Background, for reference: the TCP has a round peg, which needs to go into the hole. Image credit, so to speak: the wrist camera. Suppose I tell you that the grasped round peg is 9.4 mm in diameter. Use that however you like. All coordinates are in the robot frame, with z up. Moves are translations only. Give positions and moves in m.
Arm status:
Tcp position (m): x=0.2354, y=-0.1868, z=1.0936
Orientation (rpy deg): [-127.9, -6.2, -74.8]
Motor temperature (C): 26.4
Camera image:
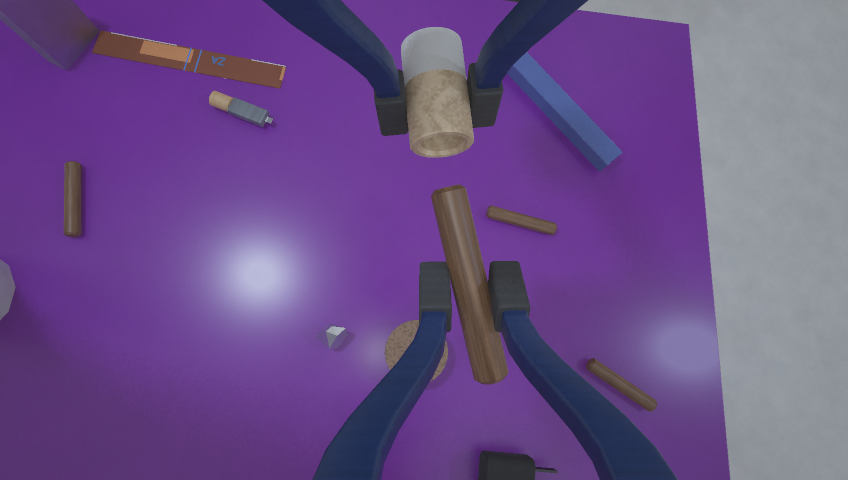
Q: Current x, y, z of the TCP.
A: x=0.2354, y=-0.1868, z=1.0936
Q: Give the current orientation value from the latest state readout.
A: [-127.9, -6.2, -74.8]
